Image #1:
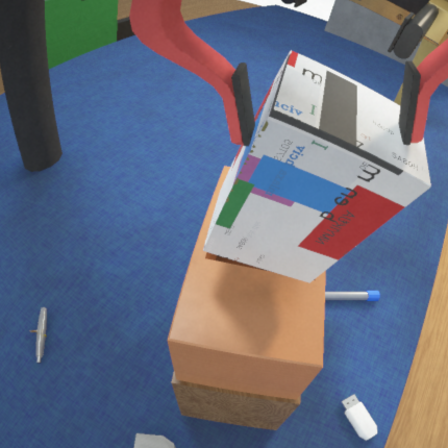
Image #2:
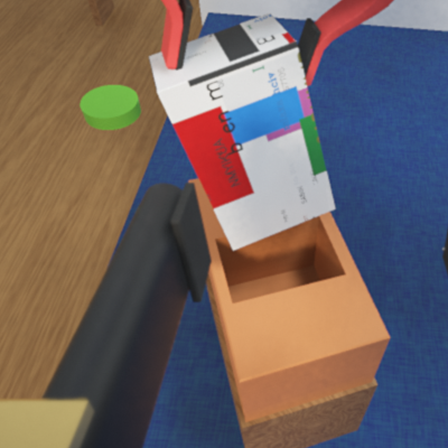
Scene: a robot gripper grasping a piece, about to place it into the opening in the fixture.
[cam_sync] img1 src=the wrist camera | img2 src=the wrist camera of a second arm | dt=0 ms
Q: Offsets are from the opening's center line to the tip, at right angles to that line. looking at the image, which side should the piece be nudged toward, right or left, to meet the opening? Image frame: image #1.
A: right

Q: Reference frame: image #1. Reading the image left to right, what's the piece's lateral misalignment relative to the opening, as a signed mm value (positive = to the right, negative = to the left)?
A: -1.4 mm

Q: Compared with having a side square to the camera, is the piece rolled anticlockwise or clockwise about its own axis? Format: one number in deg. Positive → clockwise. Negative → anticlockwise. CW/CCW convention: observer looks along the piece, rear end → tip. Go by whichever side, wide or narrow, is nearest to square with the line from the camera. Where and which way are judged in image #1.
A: -22

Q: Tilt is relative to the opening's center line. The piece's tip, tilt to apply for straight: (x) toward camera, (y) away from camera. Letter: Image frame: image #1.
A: x

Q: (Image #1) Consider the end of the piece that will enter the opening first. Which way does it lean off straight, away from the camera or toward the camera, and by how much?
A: Away from the camera, 10°

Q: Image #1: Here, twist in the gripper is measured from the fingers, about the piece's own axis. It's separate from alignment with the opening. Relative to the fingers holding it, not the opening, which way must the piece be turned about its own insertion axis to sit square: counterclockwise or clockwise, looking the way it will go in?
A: Counterclockwise

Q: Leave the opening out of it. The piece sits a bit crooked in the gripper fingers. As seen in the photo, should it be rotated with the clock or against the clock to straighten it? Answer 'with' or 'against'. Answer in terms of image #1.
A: against

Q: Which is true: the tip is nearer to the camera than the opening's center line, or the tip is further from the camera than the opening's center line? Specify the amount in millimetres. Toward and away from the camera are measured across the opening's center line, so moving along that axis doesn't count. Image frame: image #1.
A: 15.7 mm nearer

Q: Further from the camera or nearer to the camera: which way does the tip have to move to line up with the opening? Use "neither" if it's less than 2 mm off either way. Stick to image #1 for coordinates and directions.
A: Further

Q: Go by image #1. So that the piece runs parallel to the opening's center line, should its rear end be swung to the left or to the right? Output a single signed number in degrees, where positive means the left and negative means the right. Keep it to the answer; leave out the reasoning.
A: +13

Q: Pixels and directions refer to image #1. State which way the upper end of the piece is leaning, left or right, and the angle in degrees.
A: Right, 13 degrees
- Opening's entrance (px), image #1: (265, 240)
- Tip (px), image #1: (263, 235)
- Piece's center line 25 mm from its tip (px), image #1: (283, 208)
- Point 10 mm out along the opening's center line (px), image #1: (268, 228)
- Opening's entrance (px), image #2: (279, 256)
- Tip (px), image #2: (274, 208)
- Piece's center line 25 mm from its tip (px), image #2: (261, 170)
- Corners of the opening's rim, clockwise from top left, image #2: (214, 238), (319, 215), (346, 274), (232, 303)
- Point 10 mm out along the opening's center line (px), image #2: (279, 244)
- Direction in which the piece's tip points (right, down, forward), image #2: [0.21, 0.68, 0.70]
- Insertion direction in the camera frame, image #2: [-0.05, 0.62, 0.78]
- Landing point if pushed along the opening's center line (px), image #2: (274, 233)
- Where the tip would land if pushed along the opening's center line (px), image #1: (257, 261)

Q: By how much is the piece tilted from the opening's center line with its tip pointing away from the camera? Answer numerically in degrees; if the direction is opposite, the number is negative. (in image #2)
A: -6

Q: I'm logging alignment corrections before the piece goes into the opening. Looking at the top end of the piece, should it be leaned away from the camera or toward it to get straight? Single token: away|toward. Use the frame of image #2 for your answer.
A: toward

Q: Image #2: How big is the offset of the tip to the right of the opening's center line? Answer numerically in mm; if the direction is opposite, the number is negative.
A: -2.3

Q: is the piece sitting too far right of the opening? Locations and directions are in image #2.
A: no
